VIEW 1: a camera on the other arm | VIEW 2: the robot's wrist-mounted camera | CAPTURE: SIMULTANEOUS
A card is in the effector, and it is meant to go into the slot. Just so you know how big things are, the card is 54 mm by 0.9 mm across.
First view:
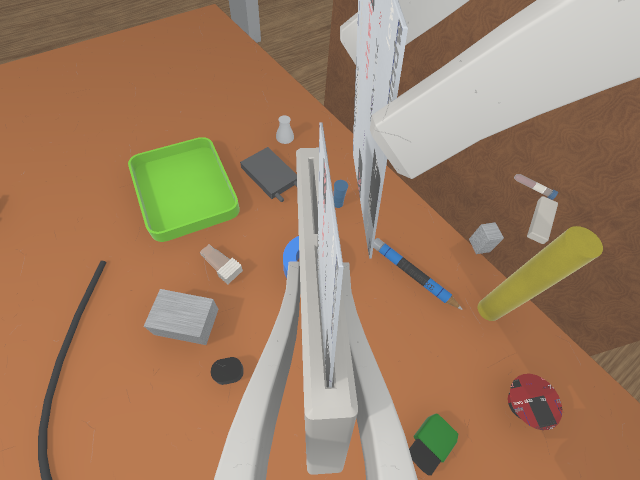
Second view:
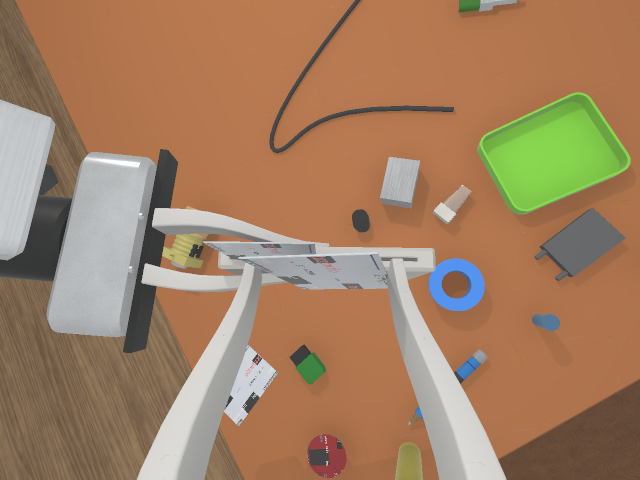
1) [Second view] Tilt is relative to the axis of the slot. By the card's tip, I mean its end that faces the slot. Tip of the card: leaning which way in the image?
Right
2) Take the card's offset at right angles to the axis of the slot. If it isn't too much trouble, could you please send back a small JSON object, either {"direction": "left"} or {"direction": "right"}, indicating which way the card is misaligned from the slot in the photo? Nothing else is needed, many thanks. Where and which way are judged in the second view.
{"direction": "left"}
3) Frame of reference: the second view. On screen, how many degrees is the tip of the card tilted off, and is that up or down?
5°, down
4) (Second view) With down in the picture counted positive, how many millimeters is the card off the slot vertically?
19 mm
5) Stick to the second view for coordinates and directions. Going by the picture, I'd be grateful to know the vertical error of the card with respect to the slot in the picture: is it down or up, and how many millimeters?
Down, 19 mm
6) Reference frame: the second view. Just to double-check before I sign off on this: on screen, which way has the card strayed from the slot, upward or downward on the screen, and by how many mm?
Downward, 19 mm
